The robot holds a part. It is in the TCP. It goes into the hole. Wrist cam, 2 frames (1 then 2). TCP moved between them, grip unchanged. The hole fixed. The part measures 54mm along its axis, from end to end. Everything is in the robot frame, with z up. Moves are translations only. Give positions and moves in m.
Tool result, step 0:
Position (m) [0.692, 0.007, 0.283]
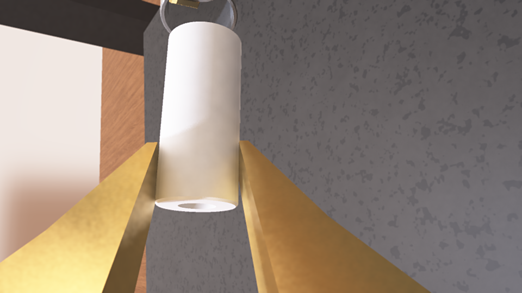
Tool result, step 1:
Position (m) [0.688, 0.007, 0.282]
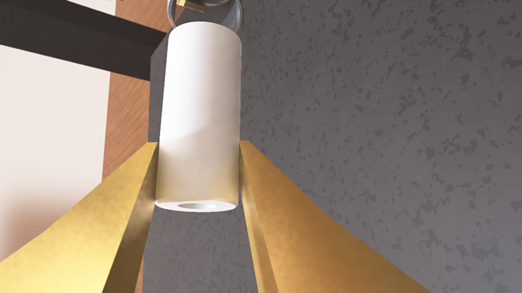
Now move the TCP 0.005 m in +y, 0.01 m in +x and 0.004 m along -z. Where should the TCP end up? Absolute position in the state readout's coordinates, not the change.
[0.698, 0.012, 0.278]
